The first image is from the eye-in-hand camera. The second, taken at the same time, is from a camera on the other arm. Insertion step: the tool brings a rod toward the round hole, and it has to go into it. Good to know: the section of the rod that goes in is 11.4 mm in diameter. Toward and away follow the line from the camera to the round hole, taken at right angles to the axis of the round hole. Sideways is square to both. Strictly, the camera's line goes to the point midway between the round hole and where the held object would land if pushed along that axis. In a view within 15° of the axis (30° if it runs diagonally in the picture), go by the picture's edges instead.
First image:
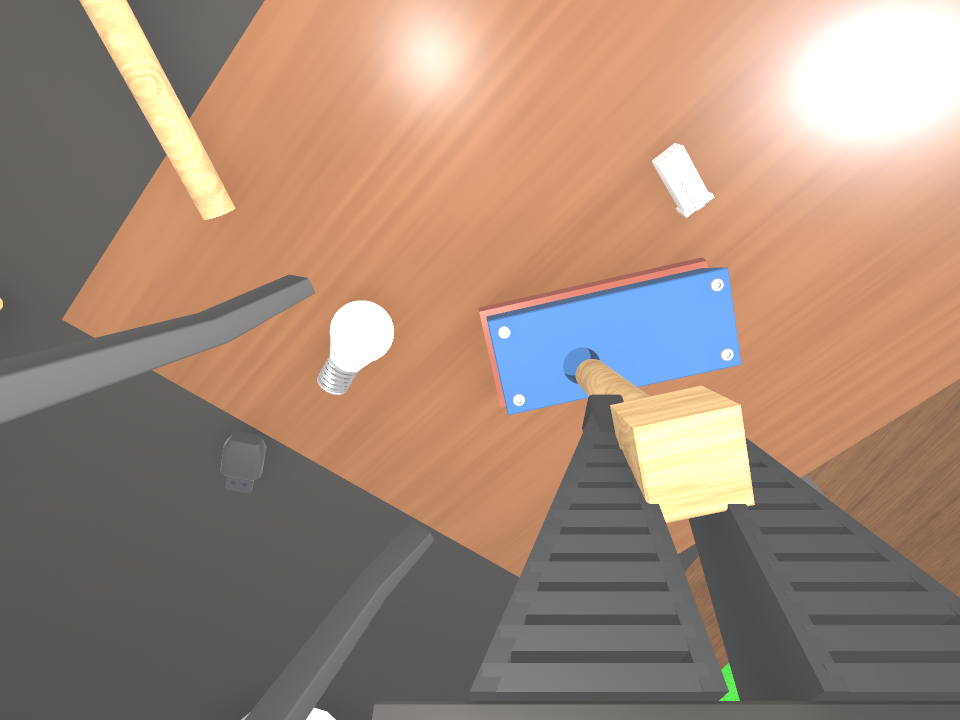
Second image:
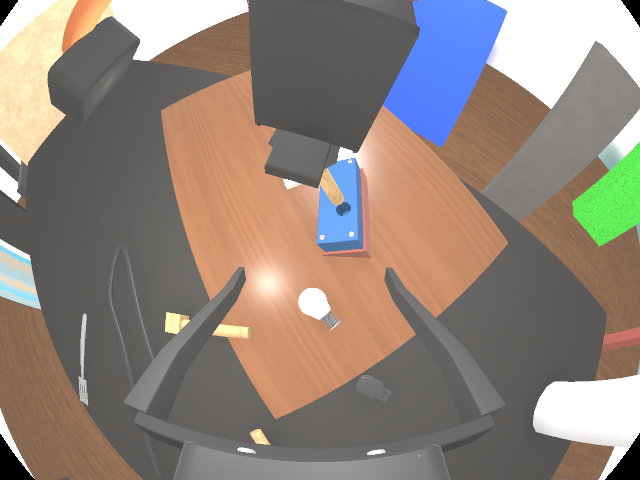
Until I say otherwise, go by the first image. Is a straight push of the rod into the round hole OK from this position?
Yes. It's lined up and straight, so slide it straight in.
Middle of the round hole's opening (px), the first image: [581, 365]
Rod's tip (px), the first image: [591, 374]
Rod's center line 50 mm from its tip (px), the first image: [634, 413]
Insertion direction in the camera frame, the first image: [0.00, -0.17, 0.99]
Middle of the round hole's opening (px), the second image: [343, 208]
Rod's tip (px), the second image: [337, 199]
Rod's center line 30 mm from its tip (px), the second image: [325, 179]
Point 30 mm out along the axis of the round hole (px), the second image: [332, 191]
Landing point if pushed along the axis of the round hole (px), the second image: [343, 208]
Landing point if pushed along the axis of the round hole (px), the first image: [582, 366]
